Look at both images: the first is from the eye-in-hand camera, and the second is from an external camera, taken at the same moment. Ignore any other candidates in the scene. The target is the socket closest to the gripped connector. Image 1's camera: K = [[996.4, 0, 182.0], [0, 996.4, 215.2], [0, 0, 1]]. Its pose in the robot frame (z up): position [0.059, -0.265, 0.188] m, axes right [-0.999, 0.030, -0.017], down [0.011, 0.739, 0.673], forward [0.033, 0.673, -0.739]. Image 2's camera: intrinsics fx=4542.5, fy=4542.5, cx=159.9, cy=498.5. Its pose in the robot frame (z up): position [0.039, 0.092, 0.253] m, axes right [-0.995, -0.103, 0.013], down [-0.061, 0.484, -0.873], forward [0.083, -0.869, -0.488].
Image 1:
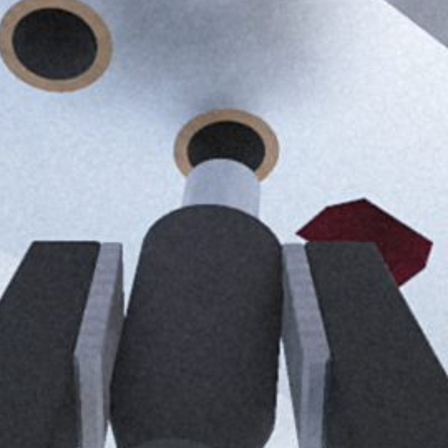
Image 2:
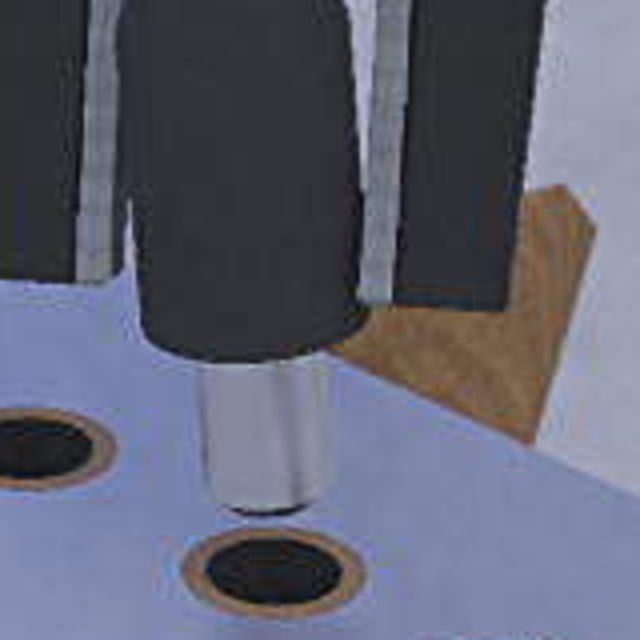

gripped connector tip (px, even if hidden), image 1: [224, 183]
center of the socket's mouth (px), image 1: [226, 151]
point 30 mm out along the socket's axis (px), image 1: [230, 335]
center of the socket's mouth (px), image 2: [273, 572]
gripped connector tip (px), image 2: [271, 498]
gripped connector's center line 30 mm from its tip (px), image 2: [238, 99]
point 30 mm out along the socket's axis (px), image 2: [285, 189]
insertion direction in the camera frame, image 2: [-0.01, 0.87, 0.49]
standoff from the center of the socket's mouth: 6.0 mm
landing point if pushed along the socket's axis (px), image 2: [269, 572]
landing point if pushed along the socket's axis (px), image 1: [223, 152]
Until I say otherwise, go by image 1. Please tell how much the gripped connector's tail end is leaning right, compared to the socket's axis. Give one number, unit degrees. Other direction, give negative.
-5.9
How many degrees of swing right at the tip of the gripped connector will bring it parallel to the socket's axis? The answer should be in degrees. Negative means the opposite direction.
-5.9
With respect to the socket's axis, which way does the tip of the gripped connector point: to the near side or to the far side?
far side
